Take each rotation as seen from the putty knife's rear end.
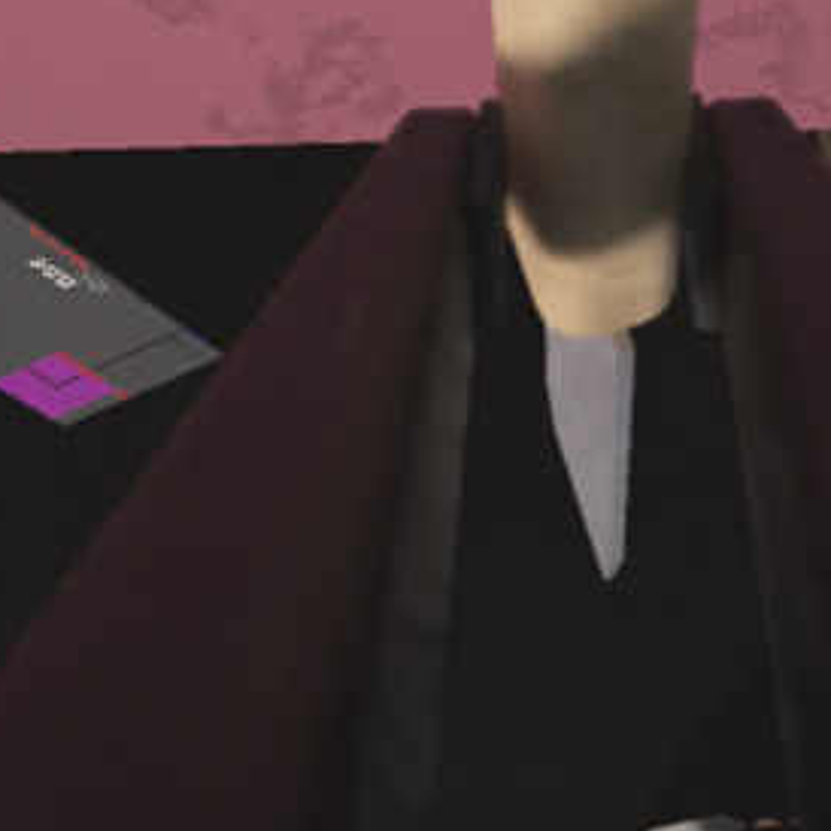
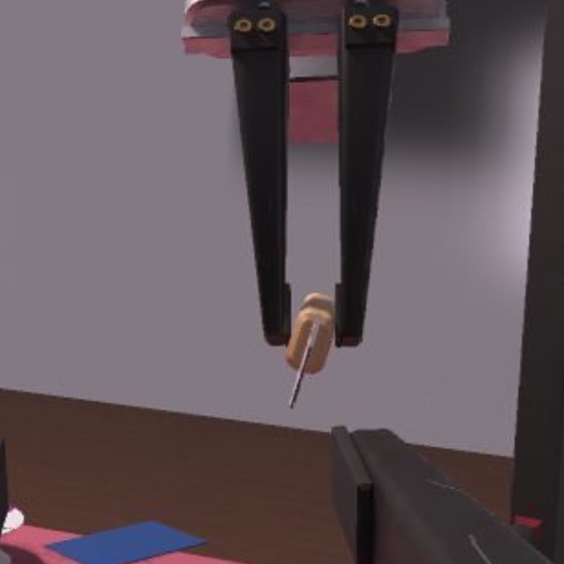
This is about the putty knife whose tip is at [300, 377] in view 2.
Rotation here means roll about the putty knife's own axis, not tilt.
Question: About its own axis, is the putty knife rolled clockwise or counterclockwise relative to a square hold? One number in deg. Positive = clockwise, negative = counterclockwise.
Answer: -18
